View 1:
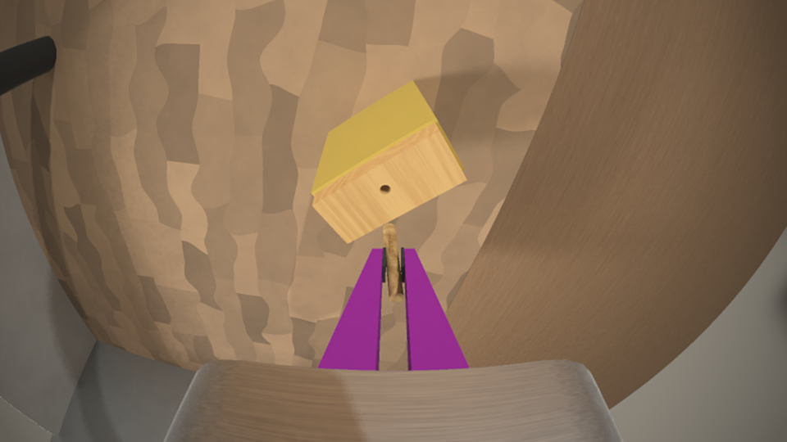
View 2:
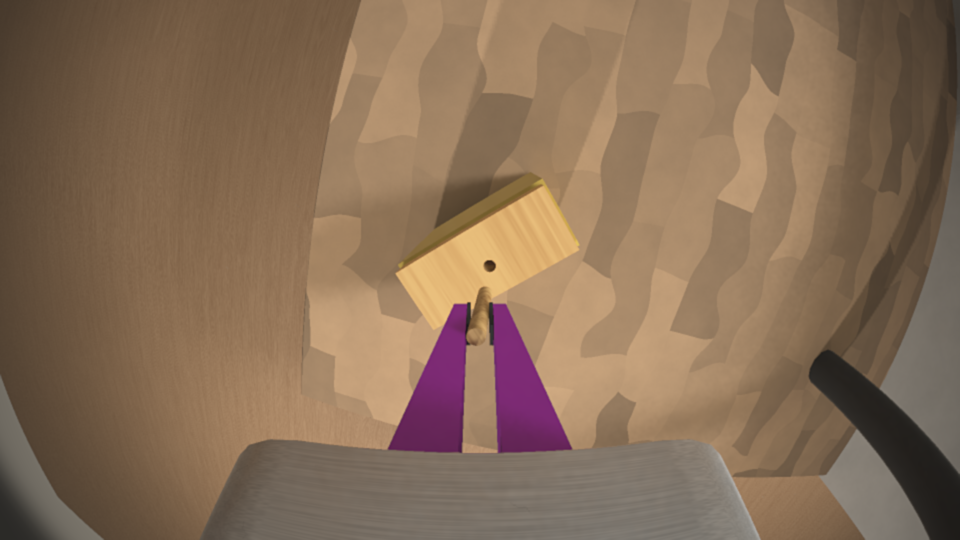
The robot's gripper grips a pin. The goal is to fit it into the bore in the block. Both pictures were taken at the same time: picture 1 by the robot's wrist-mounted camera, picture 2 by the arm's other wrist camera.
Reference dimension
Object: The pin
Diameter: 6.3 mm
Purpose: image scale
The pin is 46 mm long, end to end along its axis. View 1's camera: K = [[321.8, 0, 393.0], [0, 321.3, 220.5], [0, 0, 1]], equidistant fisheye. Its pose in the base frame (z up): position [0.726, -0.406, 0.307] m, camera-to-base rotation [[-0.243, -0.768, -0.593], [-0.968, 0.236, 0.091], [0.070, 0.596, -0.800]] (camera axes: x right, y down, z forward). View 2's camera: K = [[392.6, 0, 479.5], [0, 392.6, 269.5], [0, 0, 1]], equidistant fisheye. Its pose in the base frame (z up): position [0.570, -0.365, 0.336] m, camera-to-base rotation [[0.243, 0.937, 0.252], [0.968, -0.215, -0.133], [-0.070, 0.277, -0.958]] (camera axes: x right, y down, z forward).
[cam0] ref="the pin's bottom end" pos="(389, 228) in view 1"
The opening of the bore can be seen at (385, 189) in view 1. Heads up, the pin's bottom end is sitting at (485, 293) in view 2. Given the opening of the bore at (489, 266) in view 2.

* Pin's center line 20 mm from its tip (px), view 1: (391, 254)
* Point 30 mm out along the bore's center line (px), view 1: (387, 217)
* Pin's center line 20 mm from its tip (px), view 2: (481, 309)
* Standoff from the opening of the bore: 41.0 mm
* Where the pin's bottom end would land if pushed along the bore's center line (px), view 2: (489, 267)
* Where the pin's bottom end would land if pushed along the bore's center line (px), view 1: (385, 188)
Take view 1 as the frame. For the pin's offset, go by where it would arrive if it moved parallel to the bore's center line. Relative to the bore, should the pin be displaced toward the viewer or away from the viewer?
Away from the viewer
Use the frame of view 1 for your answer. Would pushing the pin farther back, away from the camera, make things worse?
No
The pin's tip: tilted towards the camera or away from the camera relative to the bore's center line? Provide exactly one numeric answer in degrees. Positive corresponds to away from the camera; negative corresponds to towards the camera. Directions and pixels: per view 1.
-1
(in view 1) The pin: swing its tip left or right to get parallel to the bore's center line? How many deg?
0°
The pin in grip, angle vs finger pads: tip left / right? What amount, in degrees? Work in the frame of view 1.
4° left
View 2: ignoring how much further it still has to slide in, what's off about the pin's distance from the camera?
it's too far
